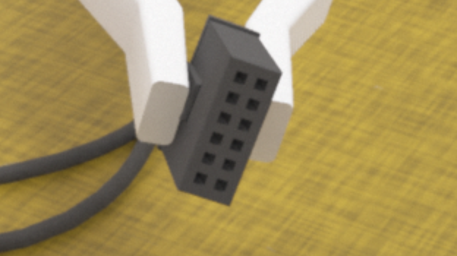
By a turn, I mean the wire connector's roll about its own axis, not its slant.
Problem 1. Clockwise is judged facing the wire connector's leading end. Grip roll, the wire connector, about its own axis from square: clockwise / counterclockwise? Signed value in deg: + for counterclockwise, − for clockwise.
-8

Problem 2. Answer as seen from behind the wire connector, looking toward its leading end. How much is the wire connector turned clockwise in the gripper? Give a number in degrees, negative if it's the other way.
-8

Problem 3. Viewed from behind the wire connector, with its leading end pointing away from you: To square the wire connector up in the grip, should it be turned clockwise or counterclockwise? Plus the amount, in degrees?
clockwise, 8°
